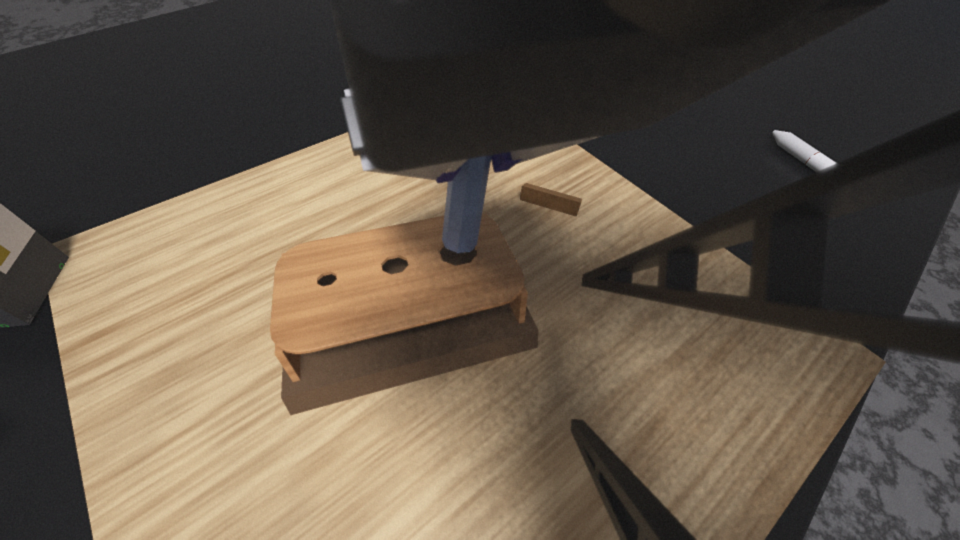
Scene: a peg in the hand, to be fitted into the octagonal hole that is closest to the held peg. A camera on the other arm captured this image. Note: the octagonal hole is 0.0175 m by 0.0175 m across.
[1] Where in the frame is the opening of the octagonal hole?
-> (458, 250)
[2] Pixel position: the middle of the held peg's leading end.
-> (459, 242)
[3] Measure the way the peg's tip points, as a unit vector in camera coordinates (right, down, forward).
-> [-0.14, 0.77, 0.63]
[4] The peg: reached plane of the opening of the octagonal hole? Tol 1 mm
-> no
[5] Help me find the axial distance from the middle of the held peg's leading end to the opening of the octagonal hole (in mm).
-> 7.6
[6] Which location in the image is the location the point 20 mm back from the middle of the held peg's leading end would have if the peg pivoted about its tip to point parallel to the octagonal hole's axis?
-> (457, 208)
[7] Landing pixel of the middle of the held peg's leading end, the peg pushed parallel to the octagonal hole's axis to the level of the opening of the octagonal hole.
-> (460, 254)
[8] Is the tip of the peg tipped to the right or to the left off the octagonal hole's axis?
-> left
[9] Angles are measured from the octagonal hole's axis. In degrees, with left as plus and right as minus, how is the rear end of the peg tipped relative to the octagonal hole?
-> -9°
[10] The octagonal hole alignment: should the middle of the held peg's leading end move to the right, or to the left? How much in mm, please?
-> 0.7 mm left
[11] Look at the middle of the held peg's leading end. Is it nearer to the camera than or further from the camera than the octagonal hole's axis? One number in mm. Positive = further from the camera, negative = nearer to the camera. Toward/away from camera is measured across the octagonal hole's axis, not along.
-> -2.8
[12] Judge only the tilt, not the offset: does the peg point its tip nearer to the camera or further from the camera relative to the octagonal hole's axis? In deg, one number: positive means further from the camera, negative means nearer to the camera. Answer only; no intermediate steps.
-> -5
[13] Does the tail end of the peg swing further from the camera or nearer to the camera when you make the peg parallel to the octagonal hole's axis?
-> nearer
